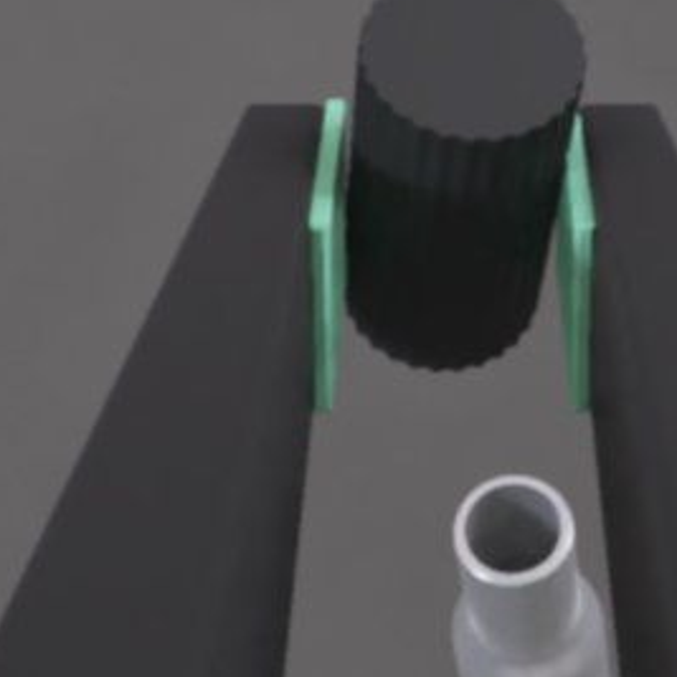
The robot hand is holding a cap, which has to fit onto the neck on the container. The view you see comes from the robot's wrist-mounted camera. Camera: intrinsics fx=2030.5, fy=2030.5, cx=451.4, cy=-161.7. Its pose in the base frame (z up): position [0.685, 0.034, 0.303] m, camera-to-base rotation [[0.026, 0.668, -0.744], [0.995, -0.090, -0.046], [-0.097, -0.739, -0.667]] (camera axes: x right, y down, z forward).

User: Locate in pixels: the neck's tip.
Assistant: (512, 528)
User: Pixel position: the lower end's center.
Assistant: (439, 283)
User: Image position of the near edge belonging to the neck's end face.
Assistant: (522, 583)
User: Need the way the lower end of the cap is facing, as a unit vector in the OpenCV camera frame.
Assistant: [-0.08, 0.71, 0.70]
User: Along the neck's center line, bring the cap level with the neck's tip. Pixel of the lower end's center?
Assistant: (477, 504)
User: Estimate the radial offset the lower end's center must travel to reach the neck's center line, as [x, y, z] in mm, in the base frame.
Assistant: [2.7, 3.2, 0.0]
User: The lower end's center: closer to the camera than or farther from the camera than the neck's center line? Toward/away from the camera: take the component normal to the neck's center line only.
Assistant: Farther
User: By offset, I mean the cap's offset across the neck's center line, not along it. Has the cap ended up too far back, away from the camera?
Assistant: Yes
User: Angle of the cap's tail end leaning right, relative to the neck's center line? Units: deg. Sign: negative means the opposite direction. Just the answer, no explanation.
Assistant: 10
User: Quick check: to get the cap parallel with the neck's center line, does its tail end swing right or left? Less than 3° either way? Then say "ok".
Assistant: Left
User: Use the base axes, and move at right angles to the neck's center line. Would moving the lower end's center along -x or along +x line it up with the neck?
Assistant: +x
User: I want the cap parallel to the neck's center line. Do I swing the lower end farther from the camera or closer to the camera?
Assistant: Closer
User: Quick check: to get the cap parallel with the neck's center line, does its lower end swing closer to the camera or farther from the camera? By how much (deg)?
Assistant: 4° closer
